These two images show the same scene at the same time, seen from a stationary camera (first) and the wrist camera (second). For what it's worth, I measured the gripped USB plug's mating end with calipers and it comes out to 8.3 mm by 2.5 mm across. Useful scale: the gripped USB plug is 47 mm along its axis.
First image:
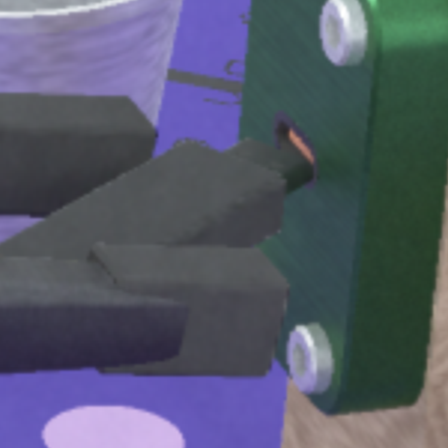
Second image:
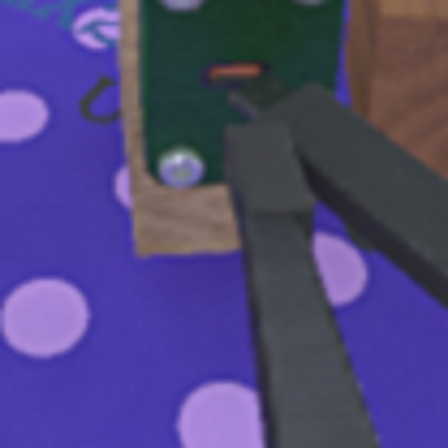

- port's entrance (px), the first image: (295, 149)
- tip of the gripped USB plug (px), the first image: (278, 159)
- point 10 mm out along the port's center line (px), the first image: (194, 160)
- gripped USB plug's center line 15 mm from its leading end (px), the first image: (183, 213)
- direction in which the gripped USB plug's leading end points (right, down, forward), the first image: [0.65, -0.34, 0.68]
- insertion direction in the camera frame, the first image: [0.96, -0.11, 0.27]
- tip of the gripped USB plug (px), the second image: (248, 85)
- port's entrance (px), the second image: (236, 75)
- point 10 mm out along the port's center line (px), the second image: (248, 124)
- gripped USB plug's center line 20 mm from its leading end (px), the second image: (357, 171)
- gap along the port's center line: 2 mm
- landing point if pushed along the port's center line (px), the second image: (246, 75)
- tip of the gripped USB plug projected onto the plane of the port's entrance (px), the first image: (301, 157)
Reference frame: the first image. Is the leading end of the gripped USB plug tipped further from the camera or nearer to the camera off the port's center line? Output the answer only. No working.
further
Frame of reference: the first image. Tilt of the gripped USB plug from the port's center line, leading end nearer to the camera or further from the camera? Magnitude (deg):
29 degrees further
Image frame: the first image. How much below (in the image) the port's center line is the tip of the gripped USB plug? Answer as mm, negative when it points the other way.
1
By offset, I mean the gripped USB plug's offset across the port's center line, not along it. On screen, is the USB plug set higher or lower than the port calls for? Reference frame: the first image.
lower
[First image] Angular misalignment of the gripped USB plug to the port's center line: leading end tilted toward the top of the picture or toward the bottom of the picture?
up
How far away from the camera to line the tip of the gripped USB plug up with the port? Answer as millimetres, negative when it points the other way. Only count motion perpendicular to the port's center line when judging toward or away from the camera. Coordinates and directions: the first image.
1
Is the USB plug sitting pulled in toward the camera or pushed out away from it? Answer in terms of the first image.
Pulled in toward the camera, 1 mm.
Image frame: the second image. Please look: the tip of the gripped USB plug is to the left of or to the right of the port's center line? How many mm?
1 mm right
